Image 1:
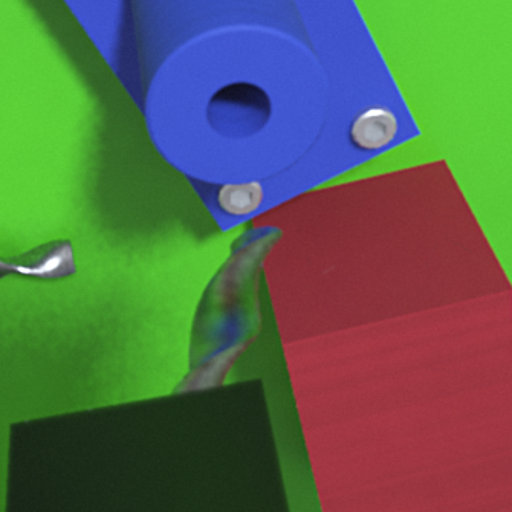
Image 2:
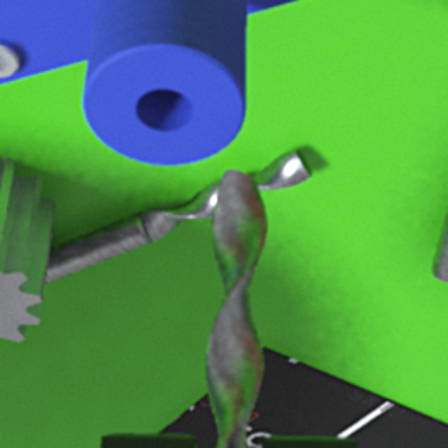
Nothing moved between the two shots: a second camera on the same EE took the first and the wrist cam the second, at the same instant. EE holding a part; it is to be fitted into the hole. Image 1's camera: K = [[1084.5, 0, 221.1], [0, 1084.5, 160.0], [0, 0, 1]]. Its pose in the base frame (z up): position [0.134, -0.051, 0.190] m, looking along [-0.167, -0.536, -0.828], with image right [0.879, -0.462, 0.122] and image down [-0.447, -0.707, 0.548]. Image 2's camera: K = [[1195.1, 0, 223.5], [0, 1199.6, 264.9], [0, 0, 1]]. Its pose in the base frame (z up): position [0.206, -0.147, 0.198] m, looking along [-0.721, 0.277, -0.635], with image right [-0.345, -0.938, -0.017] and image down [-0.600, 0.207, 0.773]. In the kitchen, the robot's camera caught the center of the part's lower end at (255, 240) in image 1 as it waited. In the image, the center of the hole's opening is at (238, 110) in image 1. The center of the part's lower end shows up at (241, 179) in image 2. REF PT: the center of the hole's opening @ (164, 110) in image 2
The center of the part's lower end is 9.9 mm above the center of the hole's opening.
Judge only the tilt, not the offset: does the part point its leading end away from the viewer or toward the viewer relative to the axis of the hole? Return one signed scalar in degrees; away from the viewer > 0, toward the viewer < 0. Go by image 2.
-21
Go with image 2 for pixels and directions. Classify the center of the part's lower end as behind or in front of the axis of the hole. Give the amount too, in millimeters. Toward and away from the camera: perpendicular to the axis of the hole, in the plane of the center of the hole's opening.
0 mm
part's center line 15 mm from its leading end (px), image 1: (218, 347)
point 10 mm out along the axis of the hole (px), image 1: (253, 165)
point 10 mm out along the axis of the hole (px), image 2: (159, 174)
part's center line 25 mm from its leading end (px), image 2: (233, 405)
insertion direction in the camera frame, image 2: [0.02, -0.77, 0.63]
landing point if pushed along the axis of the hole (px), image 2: (242, 116)
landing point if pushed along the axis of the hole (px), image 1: (241, 183)
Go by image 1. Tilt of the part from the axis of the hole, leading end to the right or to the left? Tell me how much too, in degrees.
right, 21°
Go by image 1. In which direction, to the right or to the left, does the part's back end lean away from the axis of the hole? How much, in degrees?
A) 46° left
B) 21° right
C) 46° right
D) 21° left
D
